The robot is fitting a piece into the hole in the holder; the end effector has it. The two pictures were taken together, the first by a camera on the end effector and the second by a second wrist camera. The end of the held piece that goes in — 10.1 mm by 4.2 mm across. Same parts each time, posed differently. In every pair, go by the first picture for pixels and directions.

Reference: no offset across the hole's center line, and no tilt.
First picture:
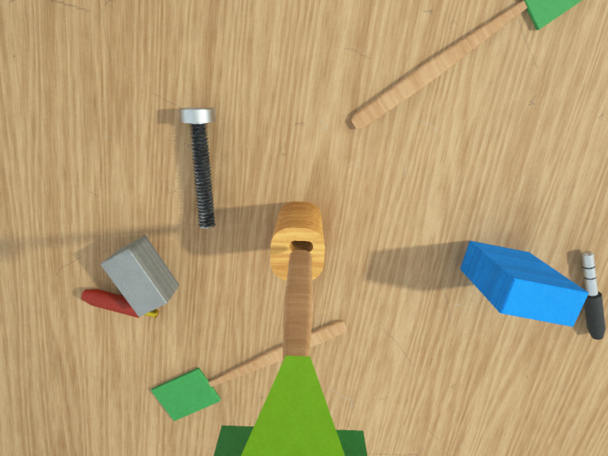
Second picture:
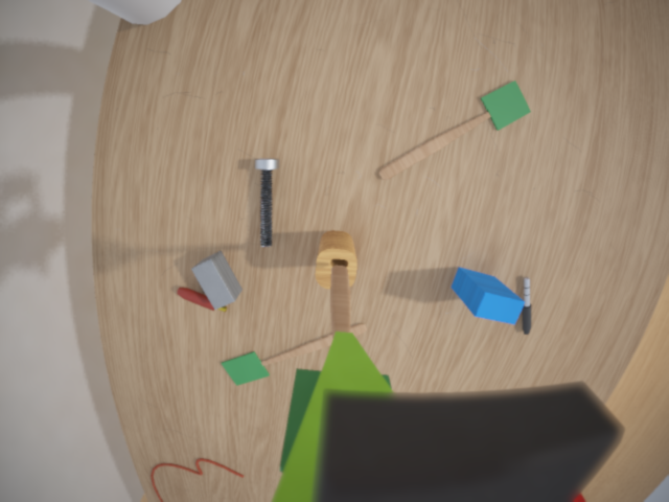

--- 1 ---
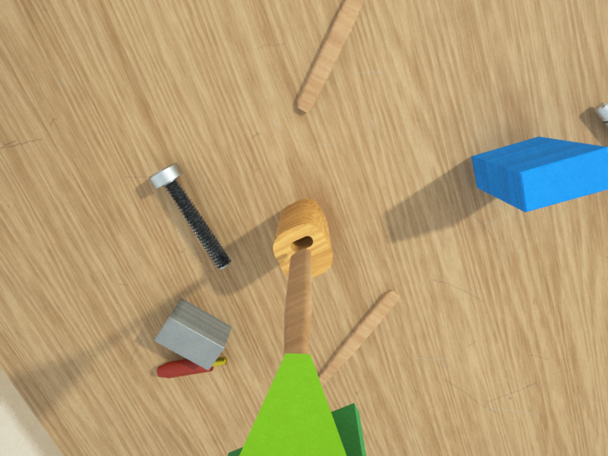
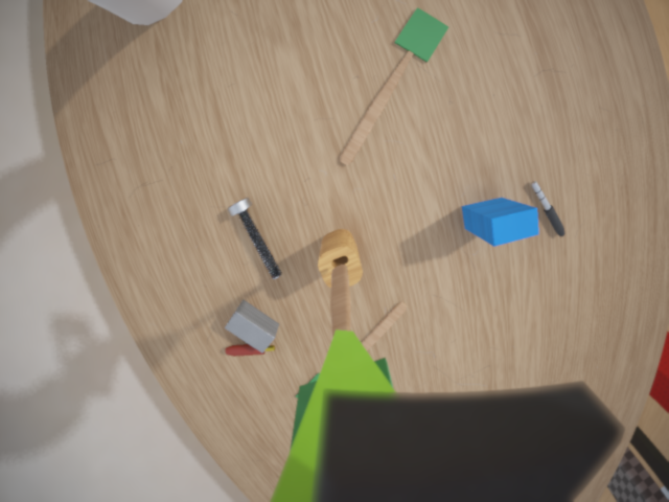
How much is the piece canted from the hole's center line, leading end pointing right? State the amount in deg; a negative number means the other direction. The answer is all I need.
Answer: 0

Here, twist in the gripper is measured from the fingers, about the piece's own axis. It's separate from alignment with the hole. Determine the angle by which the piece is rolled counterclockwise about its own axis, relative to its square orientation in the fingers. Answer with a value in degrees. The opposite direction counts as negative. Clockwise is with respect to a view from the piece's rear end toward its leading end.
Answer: 29

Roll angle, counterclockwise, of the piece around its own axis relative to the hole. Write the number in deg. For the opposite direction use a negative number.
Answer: 1

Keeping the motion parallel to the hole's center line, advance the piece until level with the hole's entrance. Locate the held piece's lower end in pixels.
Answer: [301, 245]

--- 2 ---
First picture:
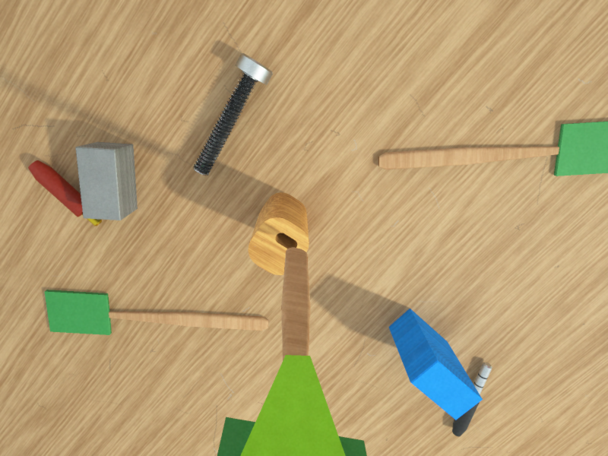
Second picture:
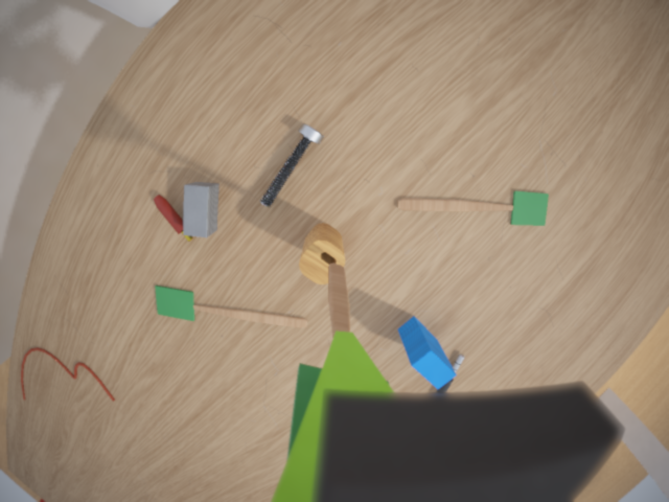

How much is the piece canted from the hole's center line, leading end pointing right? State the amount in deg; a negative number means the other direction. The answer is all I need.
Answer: 0

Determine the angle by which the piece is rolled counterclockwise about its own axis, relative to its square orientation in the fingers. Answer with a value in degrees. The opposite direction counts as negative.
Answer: -11

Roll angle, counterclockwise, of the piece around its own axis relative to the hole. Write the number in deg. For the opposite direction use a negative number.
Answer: 21

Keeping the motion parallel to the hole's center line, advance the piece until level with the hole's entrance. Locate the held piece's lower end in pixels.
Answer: [296, 242]

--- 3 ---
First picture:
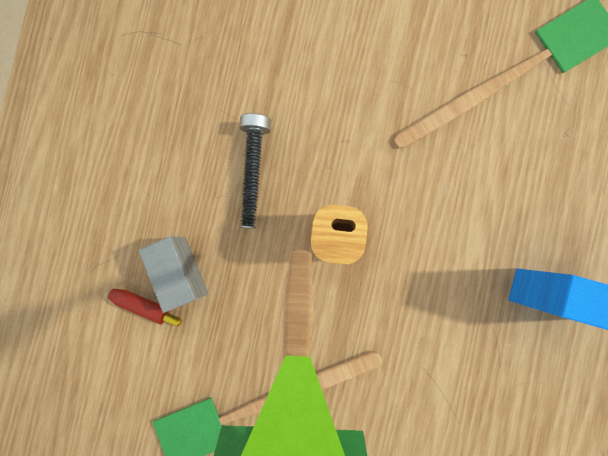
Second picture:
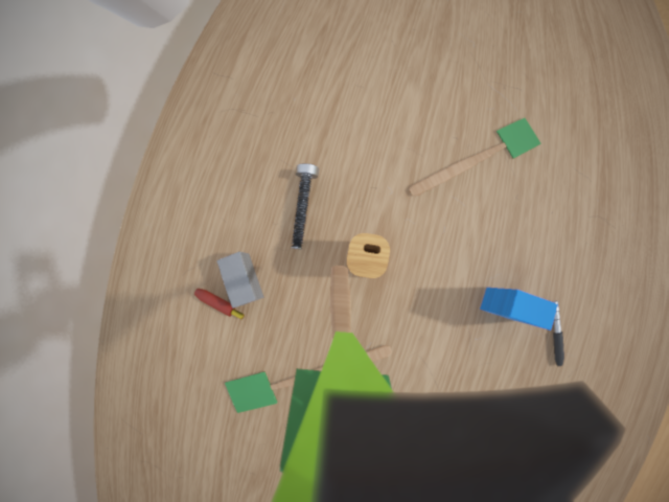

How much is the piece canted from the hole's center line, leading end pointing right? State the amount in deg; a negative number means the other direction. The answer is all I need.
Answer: -4

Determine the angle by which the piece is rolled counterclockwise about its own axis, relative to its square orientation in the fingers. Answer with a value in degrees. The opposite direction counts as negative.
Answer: 0

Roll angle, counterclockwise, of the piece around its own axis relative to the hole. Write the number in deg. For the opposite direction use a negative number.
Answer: 4

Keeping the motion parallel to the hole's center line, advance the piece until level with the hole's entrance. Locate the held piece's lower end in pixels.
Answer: [302, 252]
